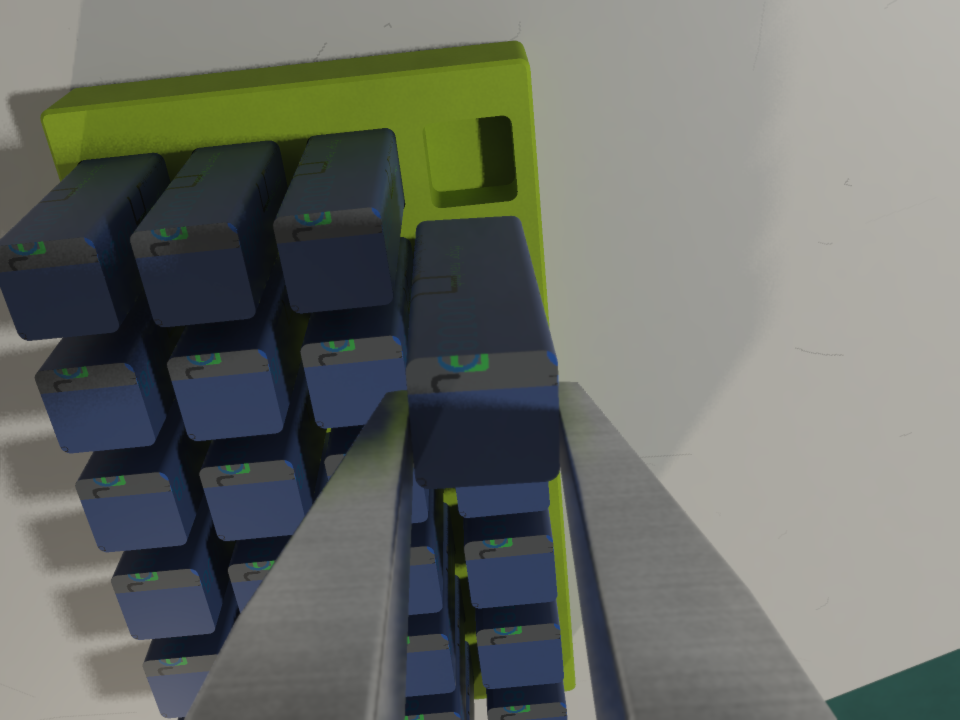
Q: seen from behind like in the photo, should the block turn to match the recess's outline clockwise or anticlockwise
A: anticlockwise
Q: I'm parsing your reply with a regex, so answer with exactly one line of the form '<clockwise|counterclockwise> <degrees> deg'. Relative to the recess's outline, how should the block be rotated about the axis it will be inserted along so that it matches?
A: counterclockwise 3 deg
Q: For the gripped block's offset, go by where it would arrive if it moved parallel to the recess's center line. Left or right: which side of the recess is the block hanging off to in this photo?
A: left
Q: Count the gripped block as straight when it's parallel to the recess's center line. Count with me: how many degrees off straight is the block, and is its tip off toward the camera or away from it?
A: 5 degrees, away from the camera.
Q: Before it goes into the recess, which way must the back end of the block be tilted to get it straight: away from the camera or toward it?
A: The back end must be tilted 5° away from the camera.
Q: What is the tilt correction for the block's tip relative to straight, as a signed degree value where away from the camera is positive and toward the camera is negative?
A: -5°
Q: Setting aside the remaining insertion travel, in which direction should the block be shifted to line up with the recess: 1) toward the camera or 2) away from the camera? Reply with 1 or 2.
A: 1
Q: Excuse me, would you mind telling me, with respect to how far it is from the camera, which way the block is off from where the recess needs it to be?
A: Too far from the camera
